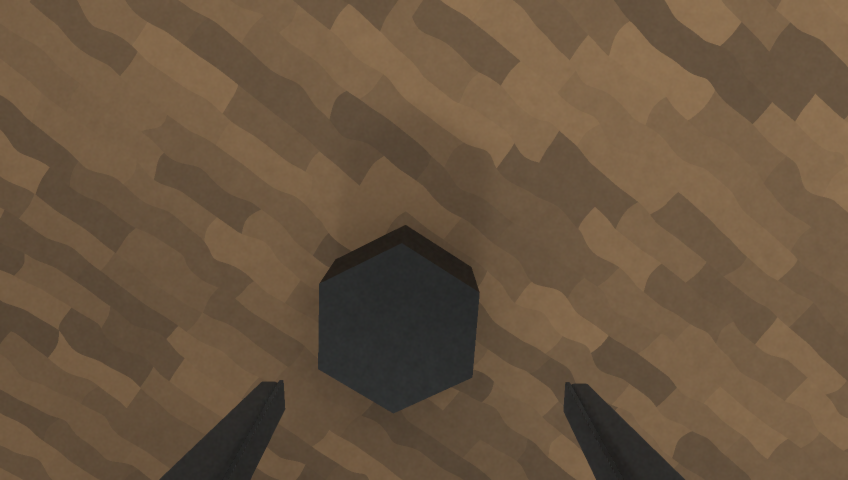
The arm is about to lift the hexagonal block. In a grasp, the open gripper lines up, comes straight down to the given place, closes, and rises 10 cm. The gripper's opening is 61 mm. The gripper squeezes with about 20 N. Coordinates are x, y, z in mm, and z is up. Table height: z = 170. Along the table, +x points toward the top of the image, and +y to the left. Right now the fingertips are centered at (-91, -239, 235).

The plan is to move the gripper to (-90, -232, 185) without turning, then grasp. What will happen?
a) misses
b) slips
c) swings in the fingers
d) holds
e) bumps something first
d

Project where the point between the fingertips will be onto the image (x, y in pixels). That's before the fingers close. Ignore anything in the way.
(402, 311)

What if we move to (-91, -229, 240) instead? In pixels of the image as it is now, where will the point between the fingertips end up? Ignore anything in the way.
(377, 408)

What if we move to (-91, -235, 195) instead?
(411, 325)

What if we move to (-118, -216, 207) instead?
(344, 431)

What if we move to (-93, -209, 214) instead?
(308, 362)

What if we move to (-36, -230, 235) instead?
(380, 140)

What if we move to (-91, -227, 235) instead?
(370, 397)

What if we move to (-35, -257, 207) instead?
(499, 135)
